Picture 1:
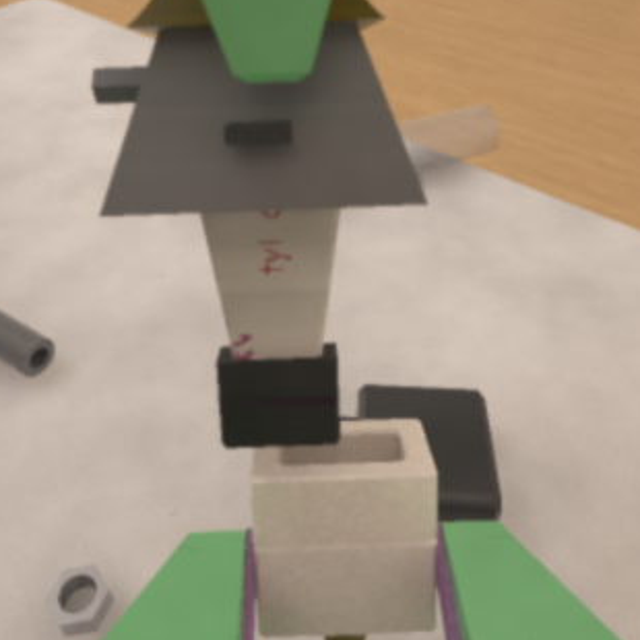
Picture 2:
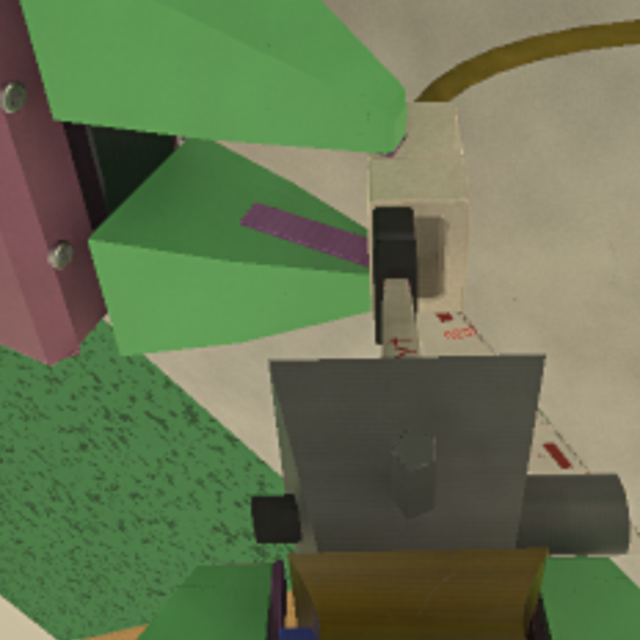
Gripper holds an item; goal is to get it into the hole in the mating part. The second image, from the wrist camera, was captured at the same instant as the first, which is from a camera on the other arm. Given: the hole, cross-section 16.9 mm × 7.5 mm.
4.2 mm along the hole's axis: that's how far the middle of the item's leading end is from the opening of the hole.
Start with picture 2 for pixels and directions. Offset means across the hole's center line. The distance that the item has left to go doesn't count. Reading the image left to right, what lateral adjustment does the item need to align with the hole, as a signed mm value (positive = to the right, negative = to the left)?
+3.6 mm
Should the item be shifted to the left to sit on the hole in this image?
No
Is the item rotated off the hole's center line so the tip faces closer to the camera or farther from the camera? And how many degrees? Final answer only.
0°
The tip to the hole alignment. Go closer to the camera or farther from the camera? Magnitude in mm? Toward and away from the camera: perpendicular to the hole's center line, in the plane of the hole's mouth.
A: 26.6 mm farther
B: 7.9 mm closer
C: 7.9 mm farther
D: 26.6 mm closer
C
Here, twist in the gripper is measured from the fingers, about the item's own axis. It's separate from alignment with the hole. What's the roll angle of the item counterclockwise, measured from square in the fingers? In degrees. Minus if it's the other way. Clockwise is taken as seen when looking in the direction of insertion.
0
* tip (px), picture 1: (281, 436)
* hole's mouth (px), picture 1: (340, 446)
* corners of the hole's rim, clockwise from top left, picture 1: (278, 434), (399, 429), (407, 459), (276, 464)
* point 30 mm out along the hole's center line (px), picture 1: (333, 230)
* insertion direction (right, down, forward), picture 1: [0.04, 0.98, 0.21]
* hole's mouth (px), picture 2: (418, 260)
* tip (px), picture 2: (392, 244)
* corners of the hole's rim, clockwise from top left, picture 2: (393, 219), (446, 217), (442, 299), (392, 300)
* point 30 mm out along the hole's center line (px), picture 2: (435, 439)
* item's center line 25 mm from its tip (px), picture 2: (401, 395)
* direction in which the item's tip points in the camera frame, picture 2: [-0.01, -0.63, 0.78]
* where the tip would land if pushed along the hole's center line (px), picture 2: (390, 223)
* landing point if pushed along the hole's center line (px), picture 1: (283, 465)
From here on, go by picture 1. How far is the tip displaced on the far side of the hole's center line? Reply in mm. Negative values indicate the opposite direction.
-4.0
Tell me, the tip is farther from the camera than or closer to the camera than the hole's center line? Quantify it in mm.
4.0 mm closer
